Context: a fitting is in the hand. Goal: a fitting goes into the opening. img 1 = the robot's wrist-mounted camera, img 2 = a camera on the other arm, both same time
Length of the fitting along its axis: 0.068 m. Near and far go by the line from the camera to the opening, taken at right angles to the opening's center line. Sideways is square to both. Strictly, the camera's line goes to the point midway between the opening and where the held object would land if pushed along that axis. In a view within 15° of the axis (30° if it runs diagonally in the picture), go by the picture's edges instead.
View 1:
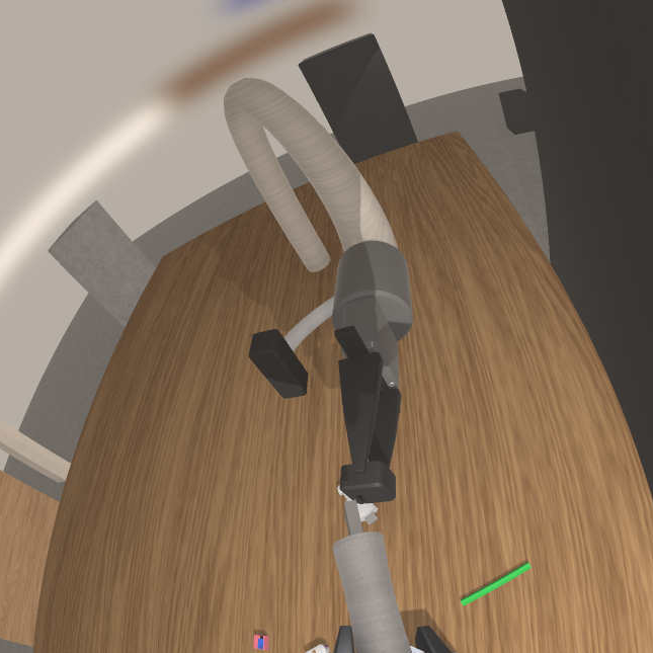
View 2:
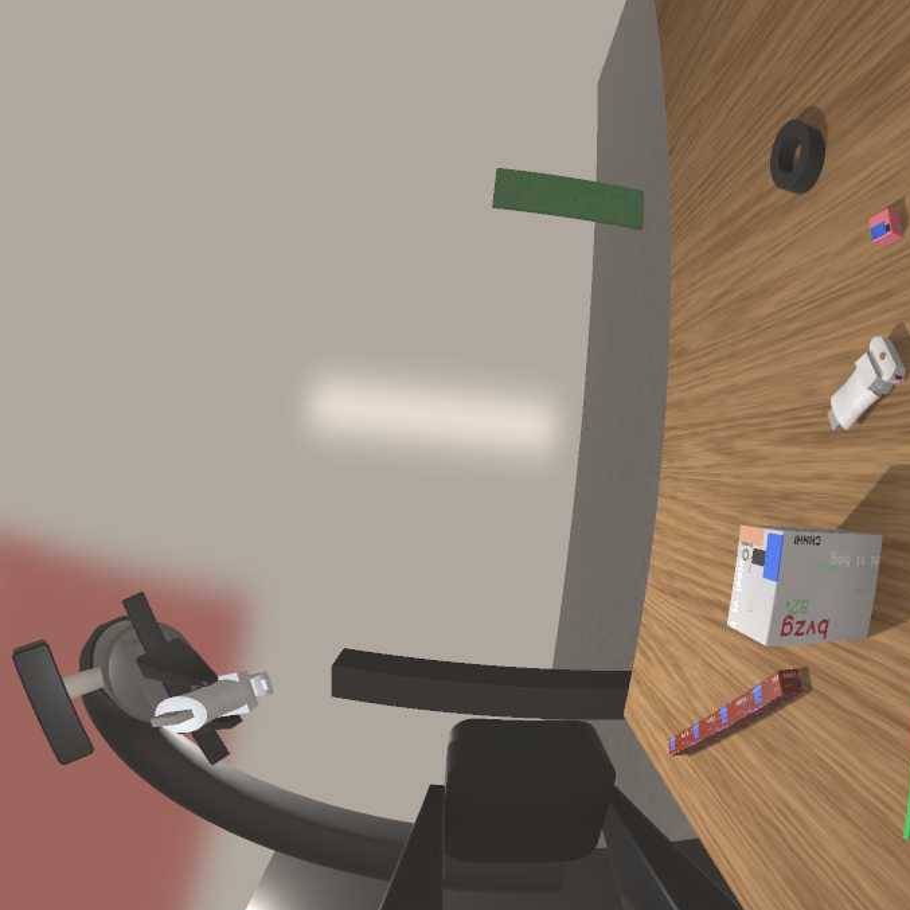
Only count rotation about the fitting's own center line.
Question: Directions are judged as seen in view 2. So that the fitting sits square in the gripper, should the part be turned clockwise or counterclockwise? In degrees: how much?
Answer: 4° counterclockwise
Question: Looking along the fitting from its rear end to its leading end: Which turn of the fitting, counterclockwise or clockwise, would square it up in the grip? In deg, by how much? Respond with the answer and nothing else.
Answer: 4° clockwise
